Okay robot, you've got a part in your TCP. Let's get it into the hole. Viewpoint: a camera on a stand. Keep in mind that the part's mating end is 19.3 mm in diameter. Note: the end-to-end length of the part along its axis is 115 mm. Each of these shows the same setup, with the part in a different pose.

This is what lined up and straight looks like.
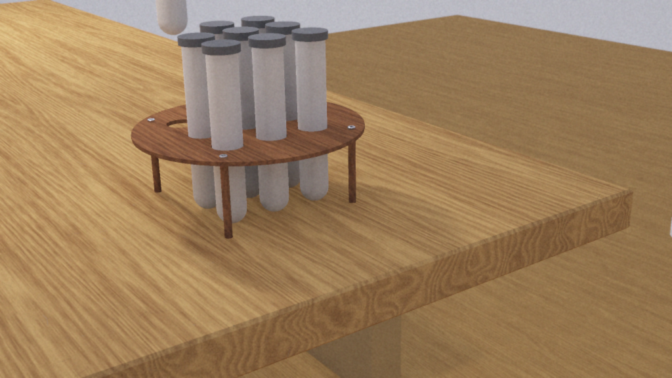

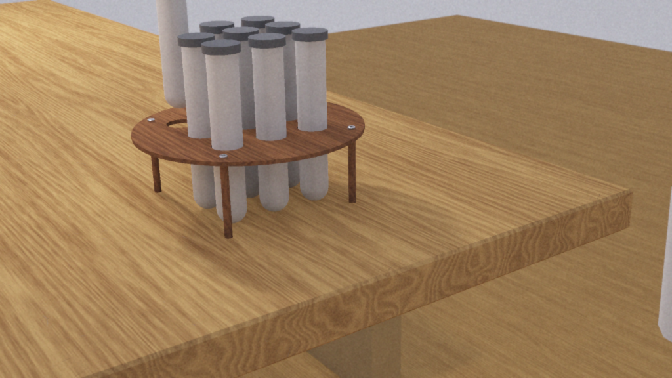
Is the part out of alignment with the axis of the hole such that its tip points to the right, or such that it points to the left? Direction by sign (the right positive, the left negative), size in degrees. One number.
0.0
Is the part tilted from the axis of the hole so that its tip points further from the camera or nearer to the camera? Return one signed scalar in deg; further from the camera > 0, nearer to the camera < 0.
0.0

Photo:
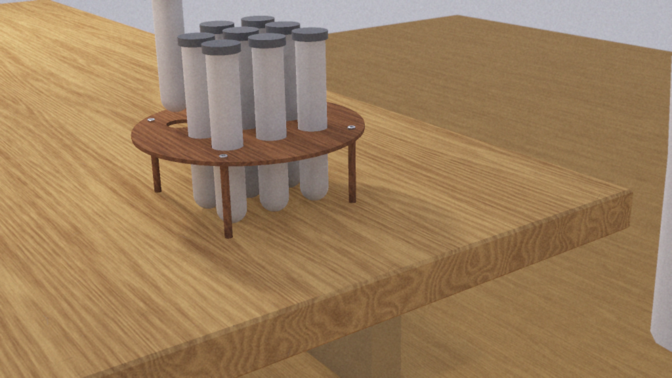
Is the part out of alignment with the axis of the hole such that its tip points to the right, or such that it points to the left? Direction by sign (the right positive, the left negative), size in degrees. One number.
0.0
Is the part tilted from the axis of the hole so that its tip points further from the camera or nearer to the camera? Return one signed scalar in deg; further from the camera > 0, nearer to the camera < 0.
0.0

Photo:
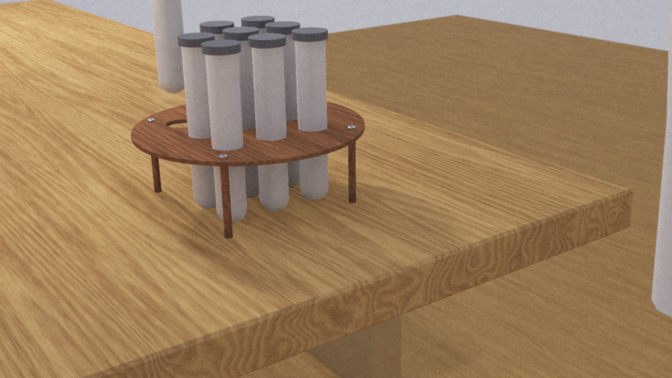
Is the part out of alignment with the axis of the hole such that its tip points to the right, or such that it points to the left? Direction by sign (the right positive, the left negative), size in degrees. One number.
+0.5
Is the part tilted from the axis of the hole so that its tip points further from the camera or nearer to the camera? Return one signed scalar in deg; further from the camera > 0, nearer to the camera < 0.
-0.5

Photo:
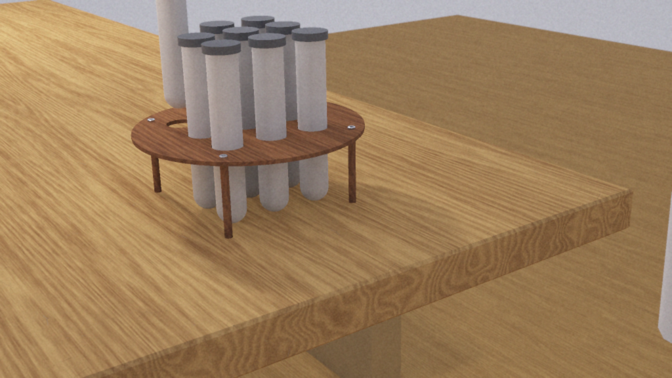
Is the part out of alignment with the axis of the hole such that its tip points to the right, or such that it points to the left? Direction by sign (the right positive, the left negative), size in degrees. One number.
0.0
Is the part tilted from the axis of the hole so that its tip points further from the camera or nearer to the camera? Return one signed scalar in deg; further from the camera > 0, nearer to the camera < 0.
-0.1

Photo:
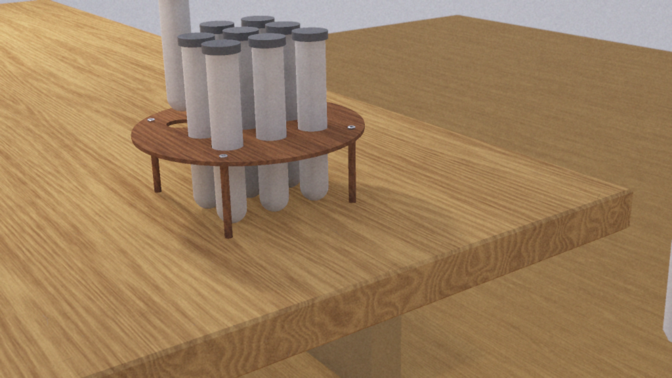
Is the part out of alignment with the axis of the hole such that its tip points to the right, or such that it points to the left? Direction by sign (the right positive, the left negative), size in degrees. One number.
0.0
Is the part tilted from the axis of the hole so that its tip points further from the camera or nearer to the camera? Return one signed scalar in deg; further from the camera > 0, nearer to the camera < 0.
0.0

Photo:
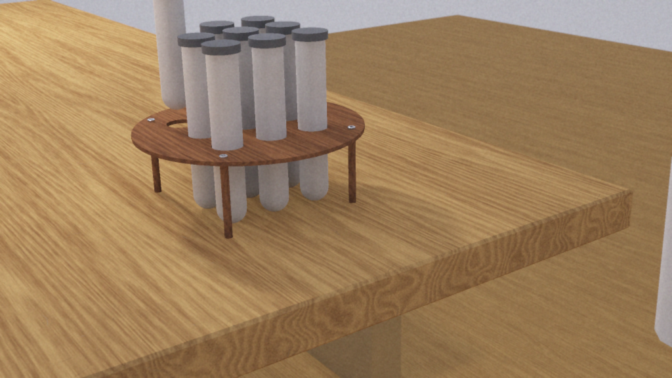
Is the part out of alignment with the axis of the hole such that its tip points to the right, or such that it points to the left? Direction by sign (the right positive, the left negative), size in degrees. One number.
0.0
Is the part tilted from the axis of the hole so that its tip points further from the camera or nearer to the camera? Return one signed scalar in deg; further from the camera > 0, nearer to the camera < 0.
0.0

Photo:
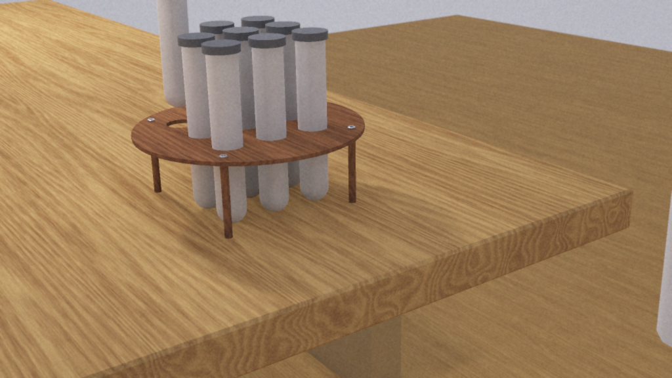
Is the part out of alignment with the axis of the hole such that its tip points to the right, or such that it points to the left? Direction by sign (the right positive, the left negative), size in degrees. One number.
-0.4
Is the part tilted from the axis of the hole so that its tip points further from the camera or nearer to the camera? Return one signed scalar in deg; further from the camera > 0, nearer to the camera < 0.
+0.1
